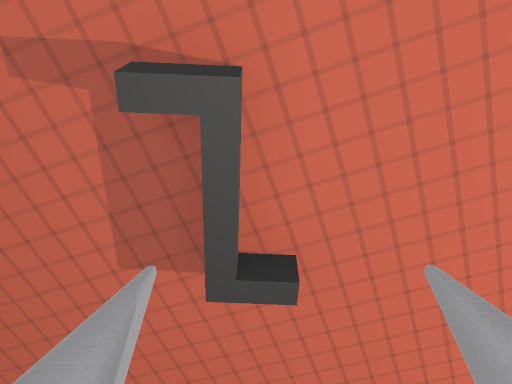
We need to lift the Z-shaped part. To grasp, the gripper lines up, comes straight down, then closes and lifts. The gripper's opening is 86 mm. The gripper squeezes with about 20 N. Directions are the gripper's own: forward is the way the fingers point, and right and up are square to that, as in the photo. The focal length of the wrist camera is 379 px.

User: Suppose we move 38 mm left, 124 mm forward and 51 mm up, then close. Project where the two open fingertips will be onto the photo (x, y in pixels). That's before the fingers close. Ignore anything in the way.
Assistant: (129, 49) and (286, 47)

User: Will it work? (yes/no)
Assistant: no
